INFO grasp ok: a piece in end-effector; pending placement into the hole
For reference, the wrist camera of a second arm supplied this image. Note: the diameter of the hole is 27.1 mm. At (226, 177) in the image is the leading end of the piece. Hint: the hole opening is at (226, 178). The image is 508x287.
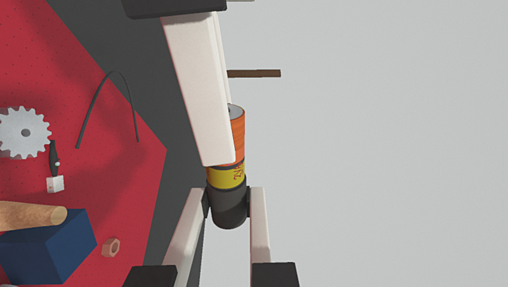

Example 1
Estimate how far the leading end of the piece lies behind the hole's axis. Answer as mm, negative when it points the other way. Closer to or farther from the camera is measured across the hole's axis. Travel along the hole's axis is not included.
-8.6
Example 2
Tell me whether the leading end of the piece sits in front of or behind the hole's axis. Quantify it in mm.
In front, 8.6 mm
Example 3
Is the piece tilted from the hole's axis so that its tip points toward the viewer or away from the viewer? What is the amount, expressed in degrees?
Away, 2°
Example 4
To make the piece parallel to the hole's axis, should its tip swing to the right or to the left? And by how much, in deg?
Right, 2°
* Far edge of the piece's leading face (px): (224, 166)
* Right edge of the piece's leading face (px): (244, 175)
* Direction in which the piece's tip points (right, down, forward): [-0.03, 0.84, 0.53]
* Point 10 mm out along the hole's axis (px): (225, 167)
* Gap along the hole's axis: 8.1 mm
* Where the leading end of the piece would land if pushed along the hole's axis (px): (226, 186)
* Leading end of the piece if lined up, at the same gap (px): (225, 169)
